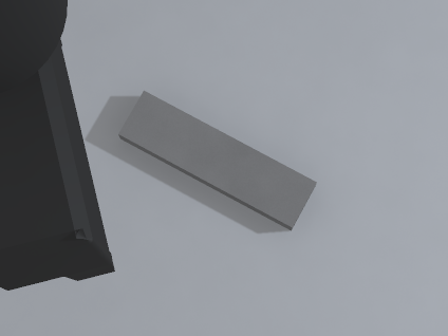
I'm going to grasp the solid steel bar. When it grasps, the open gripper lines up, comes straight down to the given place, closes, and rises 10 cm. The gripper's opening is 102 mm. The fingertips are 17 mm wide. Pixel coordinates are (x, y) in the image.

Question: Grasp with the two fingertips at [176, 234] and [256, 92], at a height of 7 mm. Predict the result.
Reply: It's held firmly, and lifts cleanly.
